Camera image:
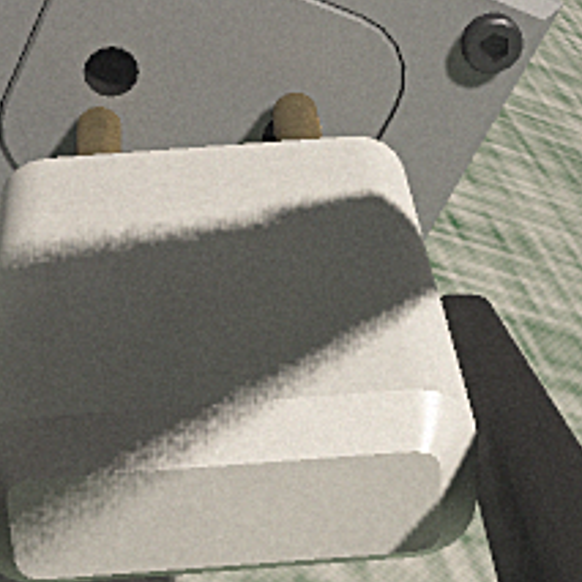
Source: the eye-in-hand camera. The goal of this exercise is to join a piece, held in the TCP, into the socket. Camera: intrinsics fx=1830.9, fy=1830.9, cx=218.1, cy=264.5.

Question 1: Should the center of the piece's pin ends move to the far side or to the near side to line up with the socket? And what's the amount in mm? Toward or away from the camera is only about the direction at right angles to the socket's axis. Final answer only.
Near side, 0.9 mm
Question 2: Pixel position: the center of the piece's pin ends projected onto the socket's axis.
(201, 108)
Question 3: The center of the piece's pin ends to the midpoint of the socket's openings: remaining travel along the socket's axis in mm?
0.7 mm
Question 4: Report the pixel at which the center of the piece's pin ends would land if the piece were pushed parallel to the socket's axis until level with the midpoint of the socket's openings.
(196, 114)
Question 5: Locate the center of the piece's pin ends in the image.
(196, 117)
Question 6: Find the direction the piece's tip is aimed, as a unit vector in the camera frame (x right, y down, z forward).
[-0.04, -0.51, 0.86]
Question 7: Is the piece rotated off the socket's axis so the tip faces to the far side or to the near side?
Far side
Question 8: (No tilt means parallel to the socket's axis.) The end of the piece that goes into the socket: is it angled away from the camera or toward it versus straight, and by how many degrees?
Away from the camera, 1.9°
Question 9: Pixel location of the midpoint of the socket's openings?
(201, 105)
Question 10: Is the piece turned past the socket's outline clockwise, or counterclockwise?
counterclockwise
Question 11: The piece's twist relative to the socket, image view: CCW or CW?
CCW
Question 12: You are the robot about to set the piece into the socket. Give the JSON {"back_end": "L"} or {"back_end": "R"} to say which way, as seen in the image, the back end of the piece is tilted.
{"back_end": "L"}
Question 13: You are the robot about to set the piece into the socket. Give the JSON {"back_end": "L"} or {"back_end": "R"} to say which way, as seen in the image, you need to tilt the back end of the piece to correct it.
{"back_end": "R"}
